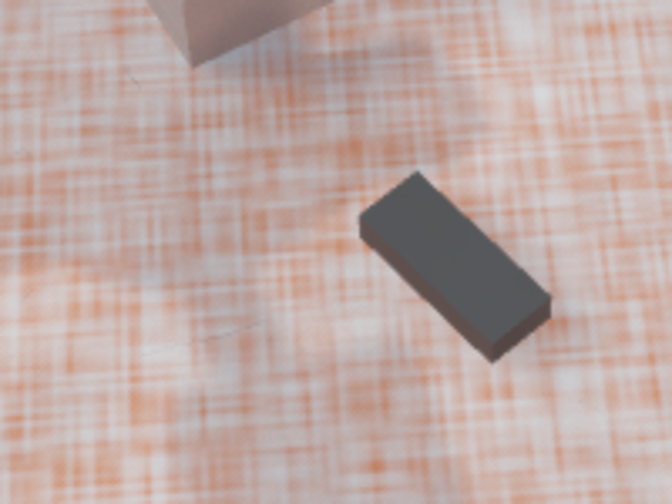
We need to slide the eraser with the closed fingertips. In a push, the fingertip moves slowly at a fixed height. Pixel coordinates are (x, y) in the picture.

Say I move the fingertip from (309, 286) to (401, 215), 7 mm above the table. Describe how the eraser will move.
It slides, and turns clockwise by about 30° (seen from above).

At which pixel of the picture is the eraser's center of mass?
(454, 266)
